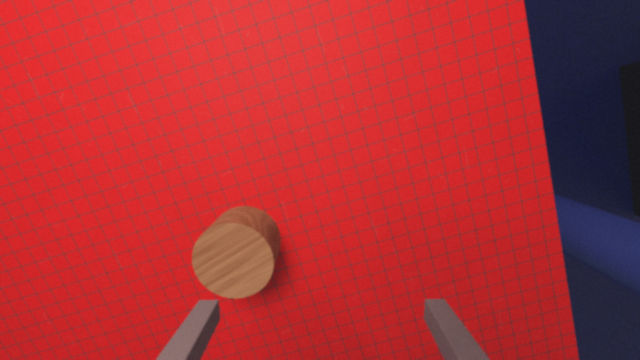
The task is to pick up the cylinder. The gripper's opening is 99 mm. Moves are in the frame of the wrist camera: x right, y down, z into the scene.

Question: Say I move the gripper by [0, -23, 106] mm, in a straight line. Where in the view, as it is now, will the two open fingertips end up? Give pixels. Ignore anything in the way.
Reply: [261, 228] and [381, 228]

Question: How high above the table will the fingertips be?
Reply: 29 mm

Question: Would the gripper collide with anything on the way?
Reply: Yes.
